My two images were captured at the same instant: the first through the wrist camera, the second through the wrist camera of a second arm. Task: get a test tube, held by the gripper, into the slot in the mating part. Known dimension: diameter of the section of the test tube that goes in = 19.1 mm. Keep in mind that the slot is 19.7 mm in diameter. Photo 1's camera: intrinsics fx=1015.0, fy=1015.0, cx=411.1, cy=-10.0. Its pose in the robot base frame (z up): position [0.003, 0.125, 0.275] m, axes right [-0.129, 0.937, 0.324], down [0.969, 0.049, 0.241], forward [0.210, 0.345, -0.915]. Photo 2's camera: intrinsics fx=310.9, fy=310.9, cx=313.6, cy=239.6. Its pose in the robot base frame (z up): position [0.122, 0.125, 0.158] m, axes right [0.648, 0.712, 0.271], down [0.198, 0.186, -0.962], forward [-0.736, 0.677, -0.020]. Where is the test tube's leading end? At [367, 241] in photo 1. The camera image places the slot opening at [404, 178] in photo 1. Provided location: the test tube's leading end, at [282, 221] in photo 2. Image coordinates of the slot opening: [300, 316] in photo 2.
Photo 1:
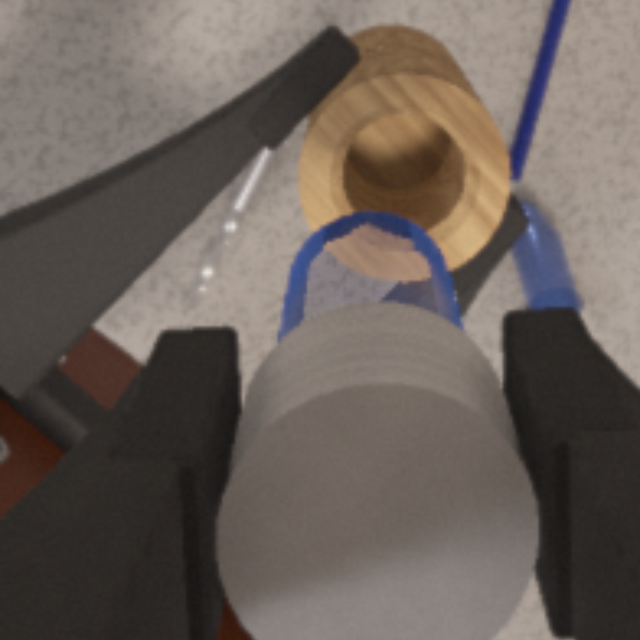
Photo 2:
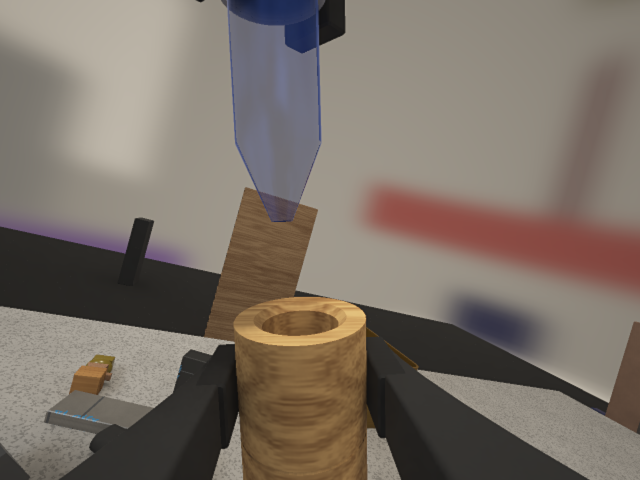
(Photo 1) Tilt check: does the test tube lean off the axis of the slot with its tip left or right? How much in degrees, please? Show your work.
Tip at [367, 241]
50 mm back along its center line: [375, 444]
If it were straight, that would be at [375, 444]
The difference has a component of 0.0 px right
At about 12.08 px/mm, that's 0.0 / 12.08 = 0.0 mm
Its back end leans asin(0.0 / 50) = 0° that way
Answer: 0°

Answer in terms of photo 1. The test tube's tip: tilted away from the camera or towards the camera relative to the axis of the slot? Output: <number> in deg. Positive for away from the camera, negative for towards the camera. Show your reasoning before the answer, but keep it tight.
Tip at [367, 241]
50 mm back along its center line: [375, 444]
If it were straight, that would be at [375, 444]
The difference has a component of 0.0 px towards the camera
At about 11.47 px/mm, that's 0.0 / 11.47 = 0.0 mm
Its back end leans asin(0.0 / 50) = 0° that way
Answer: 0

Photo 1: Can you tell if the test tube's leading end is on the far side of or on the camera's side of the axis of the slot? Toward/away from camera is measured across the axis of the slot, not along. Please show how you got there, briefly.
Photo 1: tip at [367, 241], slot at [404, 178]
Photo 2: tip at [282, 221], slot at [300, 316]
Let g be the gap along the axis, d the offset away from photo 1's camera, and s the offset to the right in photo 1
s ≈ -6.3 mm
In photo 1 it looks 7.1 mm out along the axis: 0.28 g + 0.96 d + 0.07 s = 7.1
In photo 2 it looks 21.4 mm out along the axis: 0.94 g - 0.22 d + 0.27 s = 21.4
Solving: g = 24.7 mm, d = 0.6 mm
Answer: Far side
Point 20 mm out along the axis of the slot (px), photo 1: [412, 219]
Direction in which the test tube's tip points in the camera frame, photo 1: [-0.06, -0.09, 0.99]
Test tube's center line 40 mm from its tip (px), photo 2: [274, 35]
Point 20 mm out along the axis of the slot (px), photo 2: [297, 239]
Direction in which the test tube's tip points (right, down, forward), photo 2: [0.03, 0.99, 0.12]
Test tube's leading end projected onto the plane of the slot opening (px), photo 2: [286, 324]
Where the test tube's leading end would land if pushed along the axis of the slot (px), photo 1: [365, 188]

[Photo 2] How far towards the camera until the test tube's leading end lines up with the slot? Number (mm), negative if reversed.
-5.2
